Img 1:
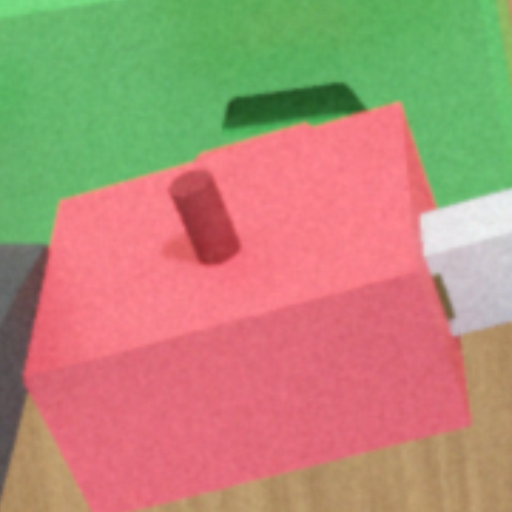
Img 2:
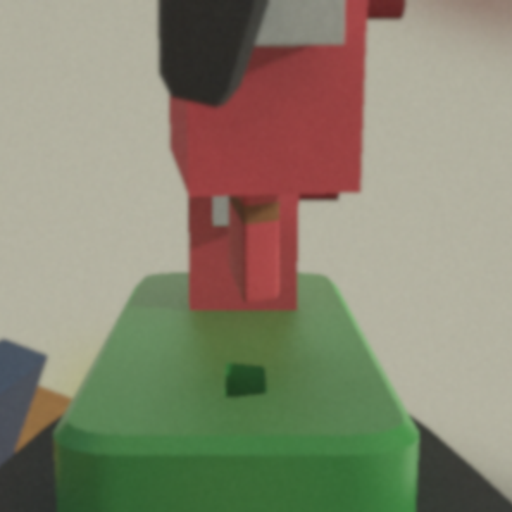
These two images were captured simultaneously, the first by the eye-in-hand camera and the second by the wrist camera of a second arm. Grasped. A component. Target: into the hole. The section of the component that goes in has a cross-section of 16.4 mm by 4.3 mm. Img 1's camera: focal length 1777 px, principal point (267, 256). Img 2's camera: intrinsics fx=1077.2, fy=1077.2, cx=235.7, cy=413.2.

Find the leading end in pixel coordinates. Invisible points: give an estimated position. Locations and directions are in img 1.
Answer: (258, 154)
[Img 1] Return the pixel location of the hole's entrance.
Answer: (291, 108)
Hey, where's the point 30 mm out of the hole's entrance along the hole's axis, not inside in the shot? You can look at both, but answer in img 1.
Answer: (260, 259)
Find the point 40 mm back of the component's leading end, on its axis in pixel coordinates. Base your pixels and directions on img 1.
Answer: (249, 383)
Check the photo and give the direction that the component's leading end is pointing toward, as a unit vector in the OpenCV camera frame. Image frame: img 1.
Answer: [0.02, -0.55, 0.83]
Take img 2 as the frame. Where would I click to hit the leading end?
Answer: (253, 284)
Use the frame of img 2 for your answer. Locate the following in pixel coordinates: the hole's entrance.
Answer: (245, 379)
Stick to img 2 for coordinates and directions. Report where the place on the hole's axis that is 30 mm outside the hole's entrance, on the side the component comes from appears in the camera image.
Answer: (246, 117)
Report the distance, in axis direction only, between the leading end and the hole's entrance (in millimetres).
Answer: 10.9 mm
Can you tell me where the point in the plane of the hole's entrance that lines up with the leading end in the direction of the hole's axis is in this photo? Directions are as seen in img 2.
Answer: (253, 374)
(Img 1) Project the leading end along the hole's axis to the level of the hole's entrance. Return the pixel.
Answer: (269, 104)
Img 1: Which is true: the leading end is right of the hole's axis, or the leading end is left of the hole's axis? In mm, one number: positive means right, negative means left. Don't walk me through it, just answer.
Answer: -2.5
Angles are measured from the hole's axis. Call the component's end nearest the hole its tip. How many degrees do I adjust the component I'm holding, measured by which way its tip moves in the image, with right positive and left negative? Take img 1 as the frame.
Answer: 5°
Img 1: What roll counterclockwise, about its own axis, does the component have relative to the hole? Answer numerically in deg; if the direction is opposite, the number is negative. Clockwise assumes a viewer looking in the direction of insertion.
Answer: +6
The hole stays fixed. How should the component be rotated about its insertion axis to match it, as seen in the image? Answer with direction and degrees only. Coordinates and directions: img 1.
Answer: clockwise 6 degrees
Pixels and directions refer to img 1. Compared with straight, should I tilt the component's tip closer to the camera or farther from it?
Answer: Closer to the camera.
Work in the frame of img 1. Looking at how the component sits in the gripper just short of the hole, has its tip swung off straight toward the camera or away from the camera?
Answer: Its tip has swung 2° away from the camera.
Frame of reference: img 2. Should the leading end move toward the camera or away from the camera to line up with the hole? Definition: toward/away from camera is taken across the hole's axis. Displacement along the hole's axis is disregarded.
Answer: Toward
